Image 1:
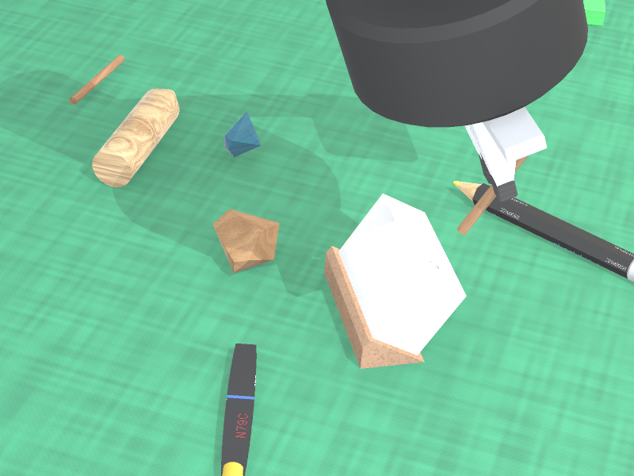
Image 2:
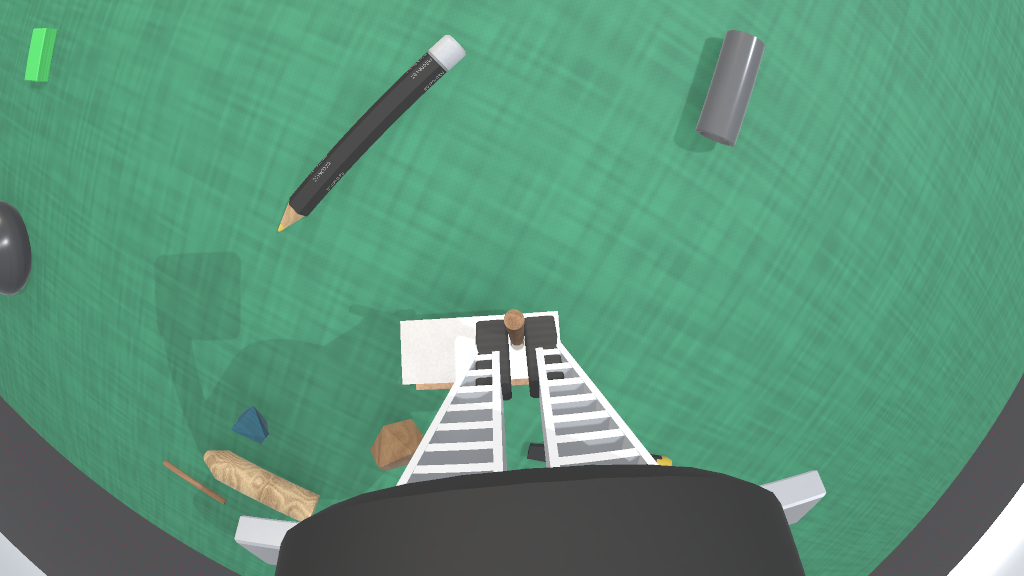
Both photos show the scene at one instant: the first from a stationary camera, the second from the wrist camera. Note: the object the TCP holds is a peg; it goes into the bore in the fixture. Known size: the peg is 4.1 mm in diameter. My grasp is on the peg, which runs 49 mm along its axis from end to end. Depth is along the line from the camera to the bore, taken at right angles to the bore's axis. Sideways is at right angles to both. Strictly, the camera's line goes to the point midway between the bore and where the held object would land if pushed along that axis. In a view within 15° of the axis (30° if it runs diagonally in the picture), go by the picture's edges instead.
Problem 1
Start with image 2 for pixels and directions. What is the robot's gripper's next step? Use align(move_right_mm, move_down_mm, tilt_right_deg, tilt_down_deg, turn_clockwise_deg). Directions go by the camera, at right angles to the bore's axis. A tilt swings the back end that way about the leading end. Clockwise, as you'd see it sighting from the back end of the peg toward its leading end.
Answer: align(0.0, 0.0, 0, 0, 0)
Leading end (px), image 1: (461, 231)
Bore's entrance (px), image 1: (435, 264)
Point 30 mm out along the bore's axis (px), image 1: (481, 206)
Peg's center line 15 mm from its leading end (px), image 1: (484, 202)
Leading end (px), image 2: (517, 339)
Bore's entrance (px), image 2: (517, 343)
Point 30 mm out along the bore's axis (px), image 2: (516, 335)
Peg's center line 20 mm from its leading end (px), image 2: (516, 333)
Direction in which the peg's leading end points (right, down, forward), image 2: [0.04, 0.20, 0.98]
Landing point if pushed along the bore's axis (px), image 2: (517, 343)
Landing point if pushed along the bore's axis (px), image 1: (435, 264)
